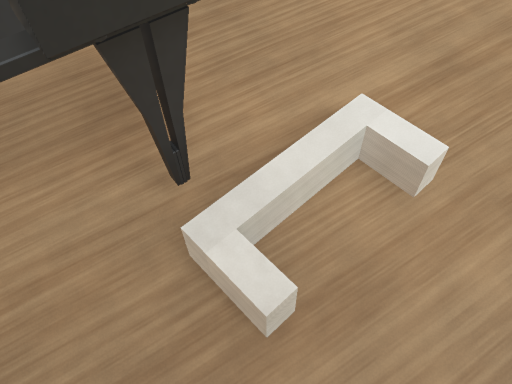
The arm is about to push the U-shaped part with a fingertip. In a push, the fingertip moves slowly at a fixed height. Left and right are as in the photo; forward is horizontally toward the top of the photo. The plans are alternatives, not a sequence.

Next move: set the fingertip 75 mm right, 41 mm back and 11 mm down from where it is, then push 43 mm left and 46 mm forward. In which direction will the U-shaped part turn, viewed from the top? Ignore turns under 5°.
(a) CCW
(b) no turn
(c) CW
c

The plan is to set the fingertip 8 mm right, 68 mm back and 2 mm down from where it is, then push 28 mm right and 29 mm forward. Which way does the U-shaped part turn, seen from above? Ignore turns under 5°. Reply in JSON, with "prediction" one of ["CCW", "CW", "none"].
{"prediction": "none"}

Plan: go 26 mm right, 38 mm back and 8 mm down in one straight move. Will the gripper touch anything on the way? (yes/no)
yes

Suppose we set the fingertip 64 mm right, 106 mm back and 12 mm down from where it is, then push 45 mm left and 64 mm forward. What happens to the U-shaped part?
It slides, and turns clockwise by about 25° (seen from above).

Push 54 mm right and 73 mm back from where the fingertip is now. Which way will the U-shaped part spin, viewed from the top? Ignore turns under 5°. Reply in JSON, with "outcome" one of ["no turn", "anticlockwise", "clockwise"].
{"outcome": "anticlockwise"}

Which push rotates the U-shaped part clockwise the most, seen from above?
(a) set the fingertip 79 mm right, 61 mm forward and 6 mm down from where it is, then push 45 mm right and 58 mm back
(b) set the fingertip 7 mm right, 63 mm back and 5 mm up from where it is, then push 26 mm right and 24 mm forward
(a)

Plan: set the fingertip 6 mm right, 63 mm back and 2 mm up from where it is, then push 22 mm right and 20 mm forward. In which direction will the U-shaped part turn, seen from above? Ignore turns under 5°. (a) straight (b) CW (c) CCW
a

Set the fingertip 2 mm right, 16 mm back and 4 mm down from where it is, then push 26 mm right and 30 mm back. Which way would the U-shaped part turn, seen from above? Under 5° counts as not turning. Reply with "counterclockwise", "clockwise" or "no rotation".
counterclockwise

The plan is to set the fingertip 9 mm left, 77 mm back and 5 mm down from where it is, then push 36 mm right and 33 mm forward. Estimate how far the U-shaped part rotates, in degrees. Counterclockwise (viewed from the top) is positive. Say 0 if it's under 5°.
0

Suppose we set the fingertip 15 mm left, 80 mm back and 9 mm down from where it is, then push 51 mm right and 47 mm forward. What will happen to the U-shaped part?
It slides along with almost no turn.

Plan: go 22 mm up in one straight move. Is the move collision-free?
Yes
